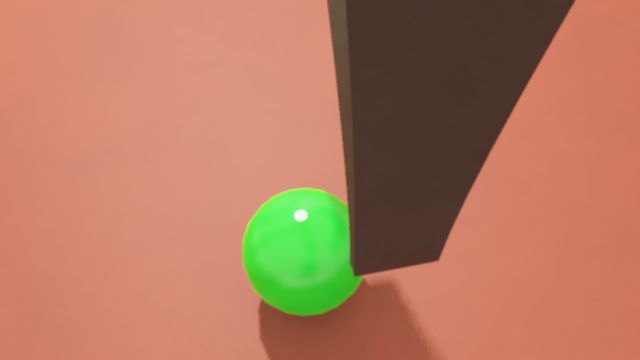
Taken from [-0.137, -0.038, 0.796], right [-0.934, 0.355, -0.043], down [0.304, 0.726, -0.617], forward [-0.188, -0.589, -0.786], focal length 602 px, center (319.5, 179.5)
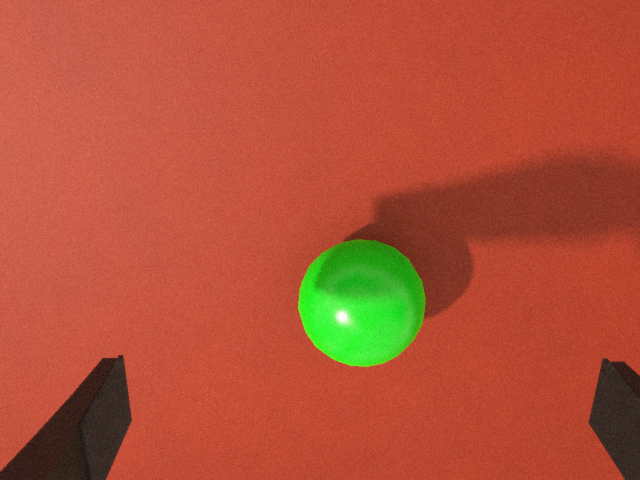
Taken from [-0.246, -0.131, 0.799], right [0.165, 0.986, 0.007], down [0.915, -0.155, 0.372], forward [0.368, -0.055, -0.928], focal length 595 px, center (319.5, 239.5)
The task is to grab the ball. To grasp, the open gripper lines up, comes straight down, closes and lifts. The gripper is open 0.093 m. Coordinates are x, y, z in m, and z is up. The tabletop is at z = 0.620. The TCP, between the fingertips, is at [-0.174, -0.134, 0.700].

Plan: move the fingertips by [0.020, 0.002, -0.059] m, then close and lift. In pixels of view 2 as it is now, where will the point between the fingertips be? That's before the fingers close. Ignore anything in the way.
[362, 326]

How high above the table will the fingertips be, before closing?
0.021 m

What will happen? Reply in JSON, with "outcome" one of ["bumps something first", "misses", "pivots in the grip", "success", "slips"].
{"outcome": "success"}

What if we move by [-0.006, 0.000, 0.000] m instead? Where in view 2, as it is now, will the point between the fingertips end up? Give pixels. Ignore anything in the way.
[358, 365]

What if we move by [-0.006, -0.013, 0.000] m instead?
[291, 375]

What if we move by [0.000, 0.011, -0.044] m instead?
[392, 282]

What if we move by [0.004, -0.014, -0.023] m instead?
[298, 353]

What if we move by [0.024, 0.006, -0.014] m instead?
[399, 432]
